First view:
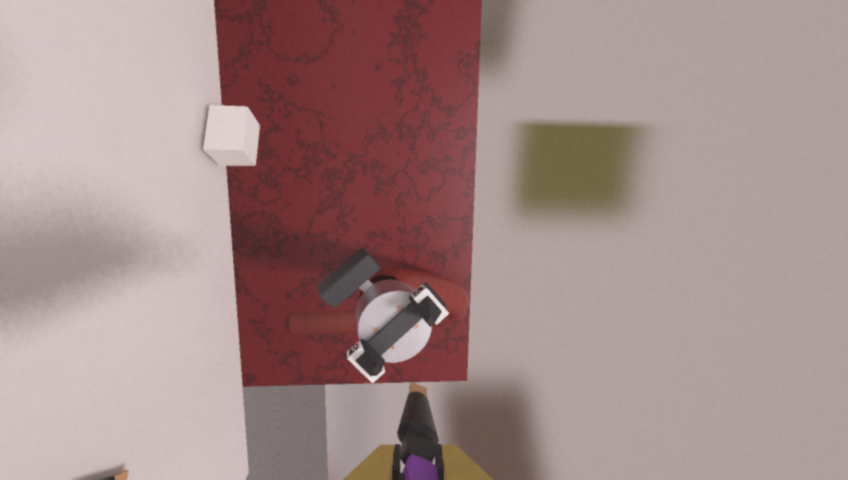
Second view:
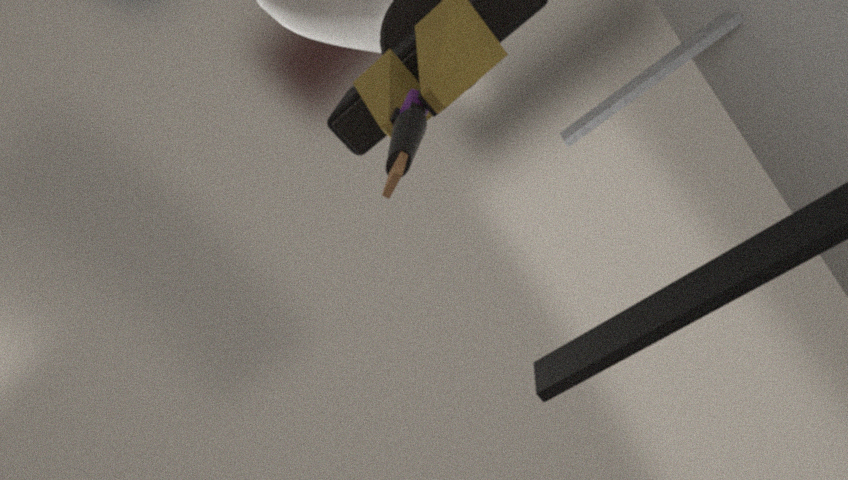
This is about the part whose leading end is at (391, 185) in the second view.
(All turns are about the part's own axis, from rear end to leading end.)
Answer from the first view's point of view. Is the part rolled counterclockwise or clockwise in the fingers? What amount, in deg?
22° clockwise

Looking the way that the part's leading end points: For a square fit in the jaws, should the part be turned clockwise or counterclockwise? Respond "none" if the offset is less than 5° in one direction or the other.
counterclockwise

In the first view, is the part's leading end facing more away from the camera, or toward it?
away
